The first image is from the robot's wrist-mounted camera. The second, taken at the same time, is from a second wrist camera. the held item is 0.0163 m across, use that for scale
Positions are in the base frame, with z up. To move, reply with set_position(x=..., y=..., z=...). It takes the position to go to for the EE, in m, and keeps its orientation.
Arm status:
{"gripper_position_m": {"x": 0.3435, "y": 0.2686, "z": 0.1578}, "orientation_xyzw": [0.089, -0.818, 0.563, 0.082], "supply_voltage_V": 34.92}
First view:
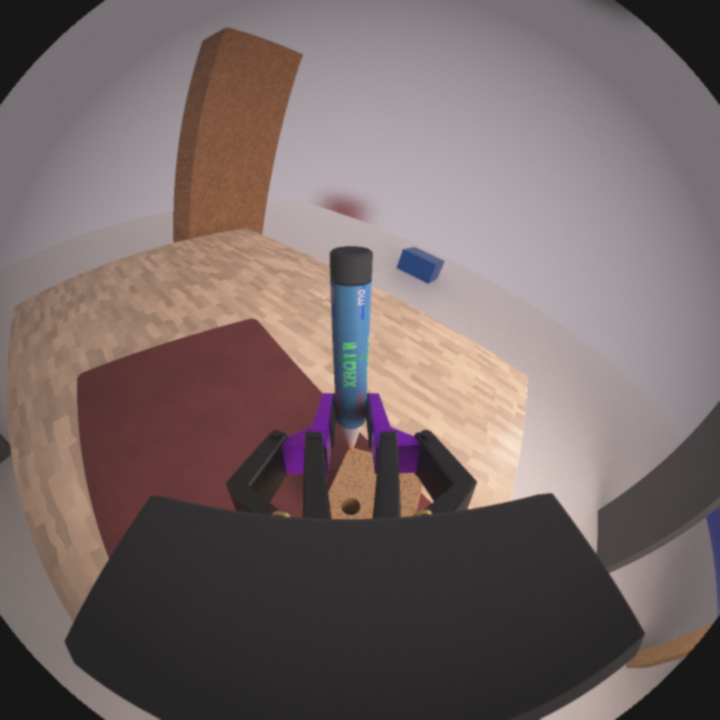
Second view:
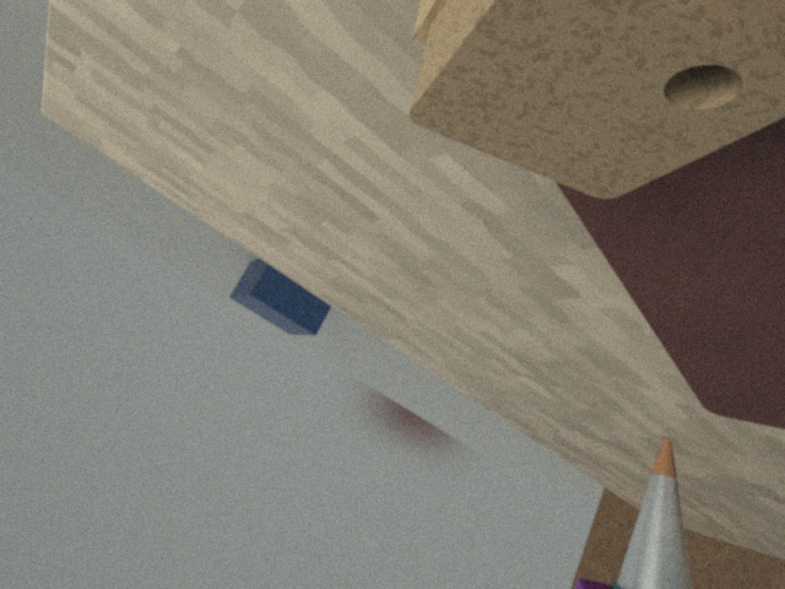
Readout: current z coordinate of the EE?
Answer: 0.1578
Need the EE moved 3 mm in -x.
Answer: set_position(x=0.3405, y=0.2686, z=0.1578)
